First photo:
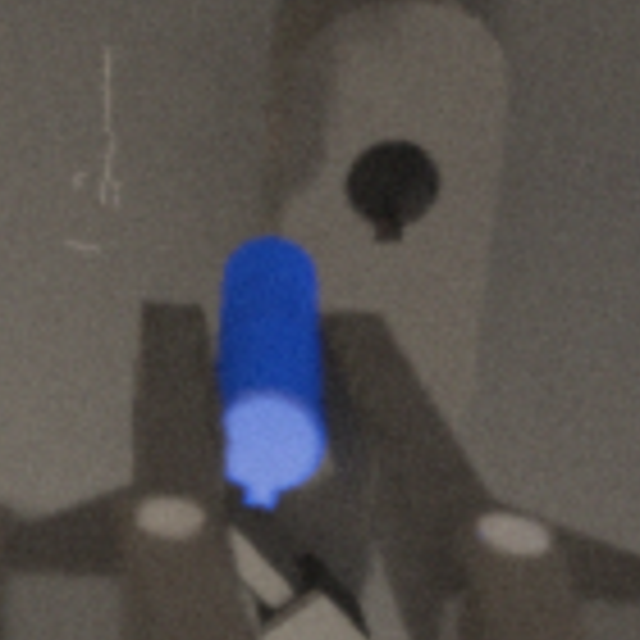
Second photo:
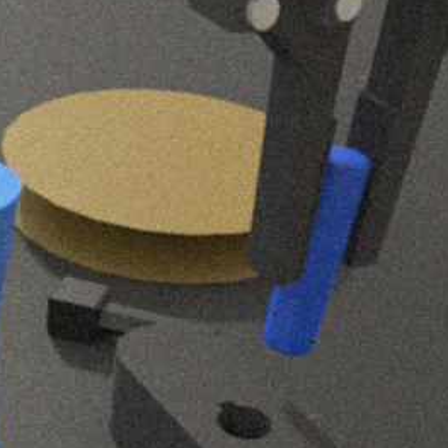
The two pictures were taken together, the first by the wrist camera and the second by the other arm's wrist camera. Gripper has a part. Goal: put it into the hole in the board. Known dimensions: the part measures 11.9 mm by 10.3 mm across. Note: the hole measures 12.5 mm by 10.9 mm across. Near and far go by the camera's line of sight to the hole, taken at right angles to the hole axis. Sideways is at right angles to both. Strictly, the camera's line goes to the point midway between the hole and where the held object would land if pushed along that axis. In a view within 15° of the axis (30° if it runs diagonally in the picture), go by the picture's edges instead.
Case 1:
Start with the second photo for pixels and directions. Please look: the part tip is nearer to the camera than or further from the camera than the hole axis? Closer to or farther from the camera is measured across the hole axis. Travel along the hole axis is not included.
Further
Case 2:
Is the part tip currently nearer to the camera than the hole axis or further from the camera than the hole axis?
Further
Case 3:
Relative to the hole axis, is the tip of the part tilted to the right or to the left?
Left
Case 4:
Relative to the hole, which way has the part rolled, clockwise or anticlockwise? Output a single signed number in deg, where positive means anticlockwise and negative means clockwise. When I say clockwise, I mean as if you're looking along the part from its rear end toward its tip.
-1
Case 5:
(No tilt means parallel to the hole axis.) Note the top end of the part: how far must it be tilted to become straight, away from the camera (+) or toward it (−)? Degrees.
-7°
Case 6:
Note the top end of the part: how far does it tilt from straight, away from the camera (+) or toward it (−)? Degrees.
7°
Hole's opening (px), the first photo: (392, 184)
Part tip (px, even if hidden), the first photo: (269, 276)
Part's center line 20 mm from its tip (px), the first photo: (268, 357)
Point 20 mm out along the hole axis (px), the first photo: (431, 244)
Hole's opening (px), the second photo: (244, 422)
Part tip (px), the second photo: (287, 344)
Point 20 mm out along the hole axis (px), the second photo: (263, 332)
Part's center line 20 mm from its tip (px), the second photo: (315, 247)
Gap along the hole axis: 0.85 cm
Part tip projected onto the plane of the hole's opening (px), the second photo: (278, 380)
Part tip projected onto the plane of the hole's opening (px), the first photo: (260, 249)
